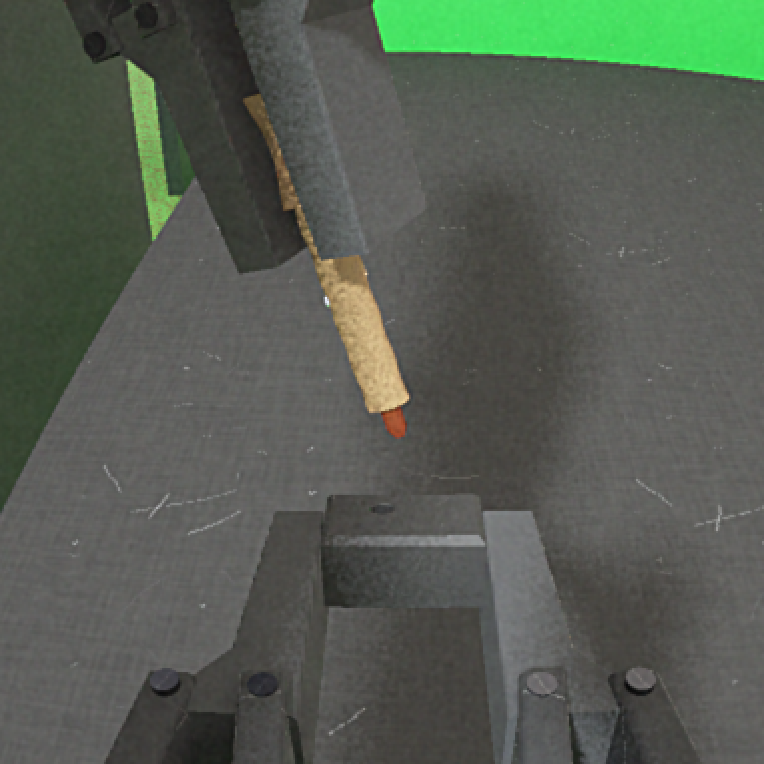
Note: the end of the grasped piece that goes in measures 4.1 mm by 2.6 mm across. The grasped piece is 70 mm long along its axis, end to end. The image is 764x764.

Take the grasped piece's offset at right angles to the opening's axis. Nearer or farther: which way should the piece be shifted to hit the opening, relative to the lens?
Nearer
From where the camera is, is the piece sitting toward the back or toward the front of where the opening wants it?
back
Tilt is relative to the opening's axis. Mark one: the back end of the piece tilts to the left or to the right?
left
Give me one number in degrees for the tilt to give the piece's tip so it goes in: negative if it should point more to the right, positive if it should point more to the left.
+17°
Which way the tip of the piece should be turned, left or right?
It should be turned to the left.
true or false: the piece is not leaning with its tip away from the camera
false
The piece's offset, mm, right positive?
4 mm
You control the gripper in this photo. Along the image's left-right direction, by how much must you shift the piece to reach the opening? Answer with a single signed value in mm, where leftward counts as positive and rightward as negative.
+4 mm
